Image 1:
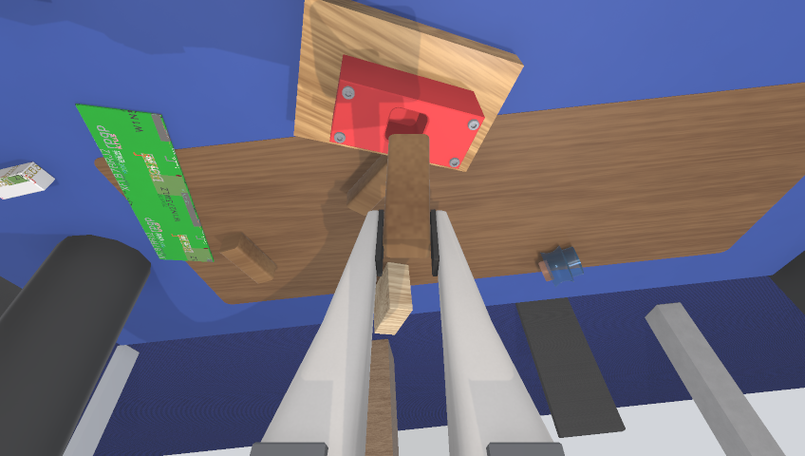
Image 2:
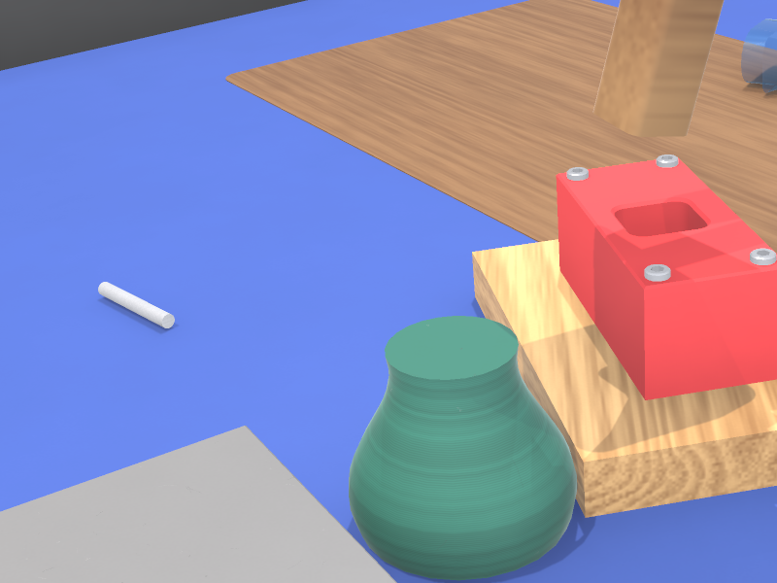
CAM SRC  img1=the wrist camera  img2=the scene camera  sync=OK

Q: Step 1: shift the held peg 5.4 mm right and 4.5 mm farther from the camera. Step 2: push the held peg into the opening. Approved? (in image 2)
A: No. Swing the held peg's back end 14.5° left and 3.6° closer to the camera, pivoting on its tip. Turn it 19.9° clockwise, as seen from its back end. Then make that move, and guide it straight in.
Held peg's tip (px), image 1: x=409, y=147
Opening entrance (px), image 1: x=406, y=128
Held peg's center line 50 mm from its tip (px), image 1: x=407, y=231
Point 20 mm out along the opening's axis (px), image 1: x=408, y=147
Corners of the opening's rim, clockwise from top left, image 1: x=393, y=107, x=430, y=116, x=417, y=147, x=383, y=140
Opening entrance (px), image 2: x=660, y=216
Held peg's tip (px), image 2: x=639, y=123
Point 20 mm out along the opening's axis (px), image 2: x=659, y=151
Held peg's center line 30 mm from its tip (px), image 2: x=667, y=17
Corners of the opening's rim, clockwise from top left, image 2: x=610, y=207, x=684, y=196, x=712, y=225, x=634, y=236
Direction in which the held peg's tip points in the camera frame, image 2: [-0.17, 0.90, 0.41]
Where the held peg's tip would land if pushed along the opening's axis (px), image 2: x=640, y=222
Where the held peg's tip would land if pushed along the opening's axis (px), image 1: x=405, y=118
